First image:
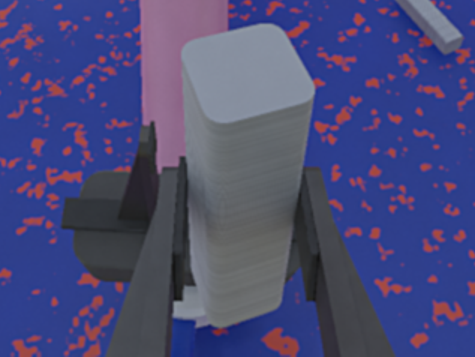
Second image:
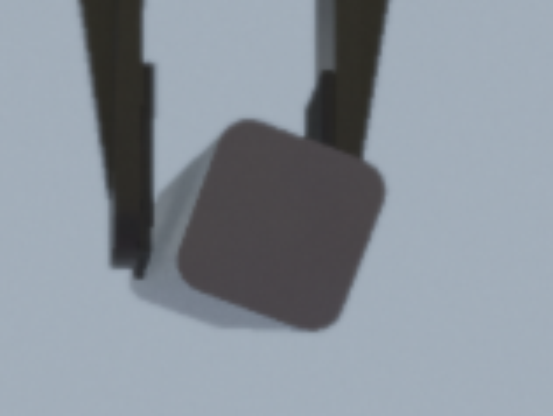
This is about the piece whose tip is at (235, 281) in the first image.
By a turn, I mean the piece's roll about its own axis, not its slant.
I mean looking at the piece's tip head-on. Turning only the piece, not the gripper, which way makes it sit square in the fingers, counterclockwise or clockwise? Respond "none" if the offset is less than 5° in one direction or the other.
Counterclockwise
